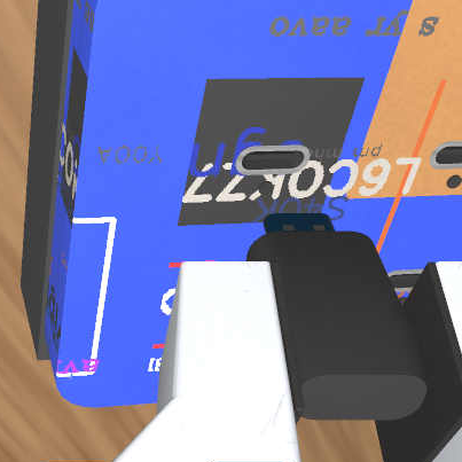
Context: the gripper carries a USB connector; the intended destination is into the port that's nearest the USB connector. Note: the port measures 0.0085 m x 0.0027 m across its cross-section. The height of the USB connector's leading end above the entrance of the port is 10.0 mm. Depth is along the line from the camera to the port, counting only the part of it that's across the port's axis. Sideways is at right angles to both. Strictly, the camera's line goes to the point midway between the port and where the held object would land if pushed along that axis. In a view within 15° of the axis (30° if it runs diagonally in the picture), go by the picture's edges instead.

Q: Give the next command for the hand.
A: Swing the USB connector's tail end 7° right and 6° away from the camera, pivoting on its leading end. Roll it 4° clockwise, as seen from its tail end. Shift the USB connector 1.6 mm right and 2.0 mm towards the camera. Then push it straight in.
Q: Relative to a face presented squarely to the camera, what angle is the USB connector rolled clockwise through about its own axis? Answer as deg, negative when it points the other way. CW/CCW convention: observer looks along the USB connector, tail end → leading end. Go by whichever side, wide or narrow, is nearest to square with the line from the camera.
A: 26
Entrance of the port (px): [272, 160]
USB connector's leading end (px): [296, 220]
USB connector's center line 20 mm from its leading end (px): [334, 327]
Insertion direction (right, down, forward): [-0.17, -0.67, 0.73]
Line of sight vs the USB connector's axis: 37°
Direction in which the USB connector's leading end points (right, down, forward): [0.00, -0.67, 0.74]
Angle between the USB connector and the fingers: 15°
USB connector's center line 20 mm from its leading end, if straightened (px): [364, 327]
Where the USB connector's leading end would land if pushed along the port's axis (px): [268, 176]
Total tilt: 10°
